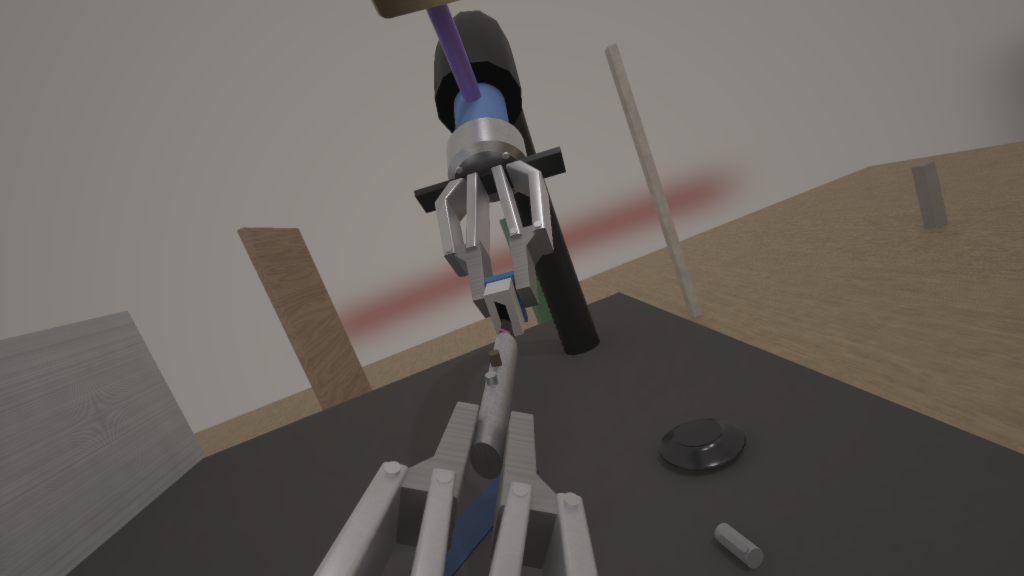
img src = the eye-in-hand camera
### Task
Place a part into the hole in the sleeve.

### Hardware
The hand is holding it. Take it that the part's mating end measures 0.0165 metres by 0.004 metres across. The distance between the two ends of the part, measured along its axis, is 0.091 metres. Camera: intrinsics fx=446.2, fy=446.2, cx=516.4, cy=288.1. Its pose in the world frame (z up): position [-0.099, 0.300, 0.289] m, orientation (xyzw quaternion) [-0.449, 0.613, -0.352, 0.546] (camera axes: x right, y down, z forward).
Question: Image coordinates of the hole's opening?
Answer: [503, 315]
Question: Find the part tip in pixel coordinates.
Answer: [509, 331]
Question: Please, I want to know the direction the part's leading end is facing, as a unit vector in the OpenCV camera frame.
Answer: [0.08, -0.42, 0.90]
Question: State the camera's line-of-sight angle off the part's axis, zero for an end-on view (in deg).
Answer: 31°
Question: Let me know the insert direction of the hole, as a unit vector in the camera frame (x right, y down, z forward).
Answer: [0.05, -0.40, 0.92]
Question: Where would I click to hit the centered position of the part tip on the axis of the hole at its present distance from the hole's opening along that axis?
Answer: [502, 324]
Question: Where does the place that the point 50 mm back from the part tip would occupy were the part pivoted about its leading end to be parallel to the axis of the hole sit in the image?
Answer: [501, 386]
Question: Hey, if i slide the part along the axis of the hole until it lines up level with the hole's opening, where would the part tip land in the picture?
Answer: [510, 321]
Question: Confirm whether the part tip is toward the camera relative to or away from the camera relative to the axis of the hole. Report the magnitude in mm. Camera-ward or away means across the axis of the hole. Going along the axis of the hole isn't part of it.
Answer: Away, 3 mm
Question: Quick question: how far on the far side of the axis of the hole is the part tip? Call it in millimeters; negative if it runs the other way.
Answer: 3
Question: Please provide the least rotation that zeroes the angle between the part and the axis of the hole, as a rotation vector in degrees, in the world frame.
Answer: [0, 1, 2]
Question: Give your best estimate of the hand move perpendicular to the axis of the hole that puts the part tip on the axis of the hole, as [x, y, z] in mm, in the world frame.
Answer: [-0.7, 2.4, 4.9]
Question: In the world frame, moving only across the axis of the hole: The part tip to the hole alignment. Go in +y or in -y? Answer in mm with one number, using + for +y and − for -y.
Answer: 2
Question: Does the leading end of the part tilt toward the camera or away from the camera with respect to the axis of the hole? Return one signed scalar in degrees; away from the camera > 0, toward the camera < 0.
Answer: -2
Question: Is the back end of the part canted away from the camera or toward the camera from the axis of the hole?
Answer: Away
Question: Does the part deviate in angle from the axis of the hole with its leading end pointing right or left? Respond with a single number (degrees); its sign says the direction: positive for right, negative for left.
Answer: 1
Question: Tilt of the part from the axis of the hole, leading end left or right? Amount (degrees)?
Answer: Right, 1°
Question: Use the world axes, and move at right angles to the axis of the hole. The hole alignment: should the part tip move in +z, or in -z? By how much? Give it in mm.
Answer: +z, 5 mm
